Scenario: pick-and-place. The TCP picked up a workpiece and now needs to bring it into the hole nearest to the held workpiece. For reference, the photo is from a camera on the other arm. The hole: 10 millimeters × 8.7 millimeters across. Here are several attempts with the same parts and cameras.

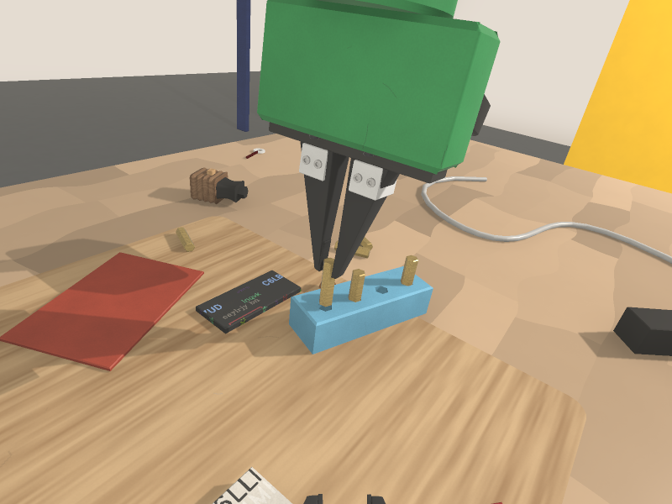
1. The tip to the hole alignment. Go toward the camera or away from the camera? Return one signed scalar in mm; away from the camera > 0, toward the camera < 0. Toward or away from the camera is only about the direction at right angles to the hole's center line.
-0.3
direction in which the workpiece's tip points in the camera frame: [-0.11, 0.86, 0.50]

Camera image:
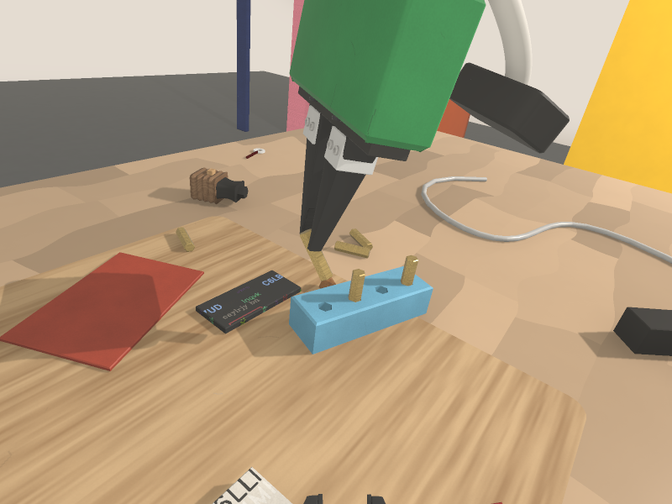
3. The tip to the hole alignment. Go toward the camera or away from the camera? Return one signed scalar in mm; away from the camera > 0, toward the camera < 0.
0.8
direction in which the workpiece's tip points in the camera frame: [0.40, 0.88, 0.25]

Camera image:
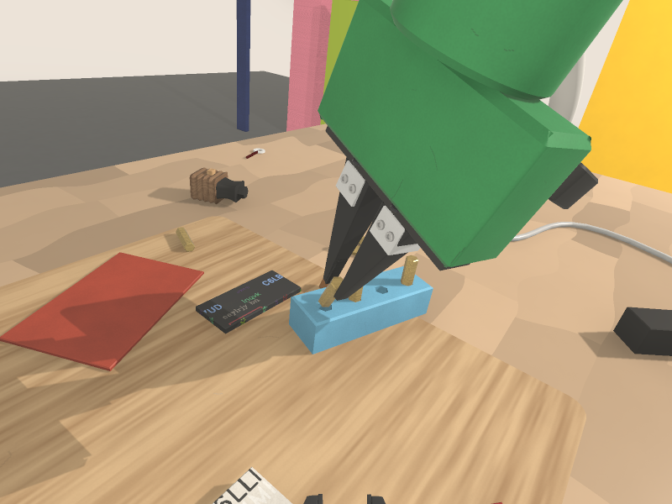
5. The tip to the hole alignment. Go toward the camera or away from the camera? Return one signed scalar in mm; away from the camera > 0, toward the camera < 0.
-1.6
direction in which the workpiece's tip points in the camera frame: [-0.27, 0.43, 0.86]

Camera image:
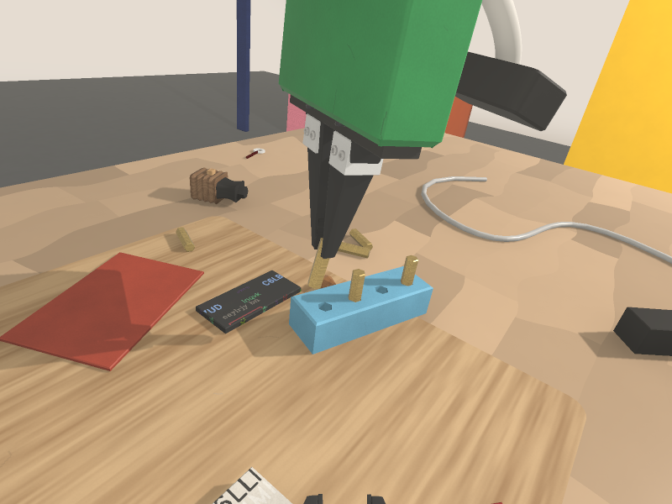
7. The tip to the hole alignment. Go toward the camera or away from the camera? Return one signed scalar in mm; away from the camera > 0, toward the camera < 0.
2.9
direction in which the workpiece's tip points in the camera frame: [-0.27, 0.87, 0.40]

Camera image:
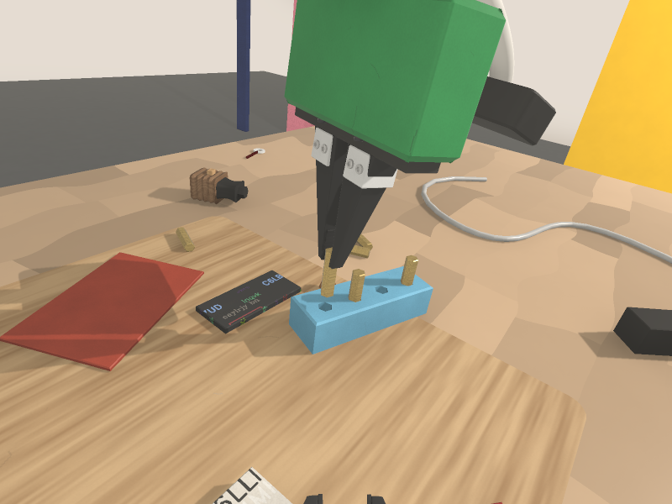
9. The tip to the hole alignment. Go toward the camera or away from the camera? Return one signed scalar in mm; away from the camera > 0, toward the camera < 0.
0.0
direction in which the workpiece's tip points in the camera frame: [-0.12, 0.86, 0.50]

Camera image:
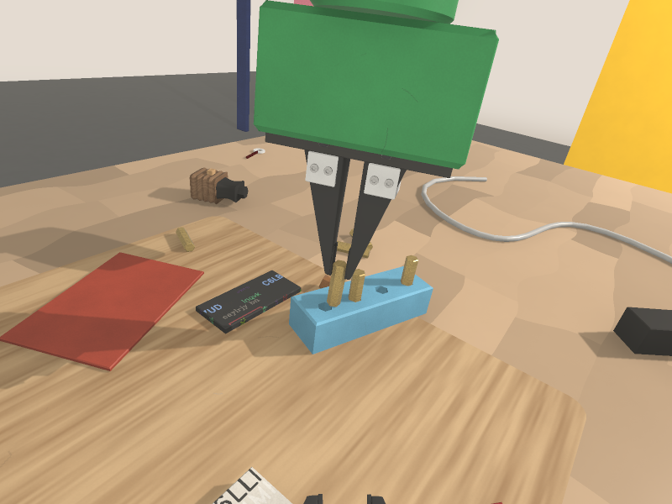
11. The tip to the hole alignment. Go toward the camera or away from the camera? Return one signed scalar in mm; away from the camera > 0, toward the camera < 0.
-4.5
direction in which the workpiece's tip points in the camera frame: [-0.15, 0.83, 0.54]
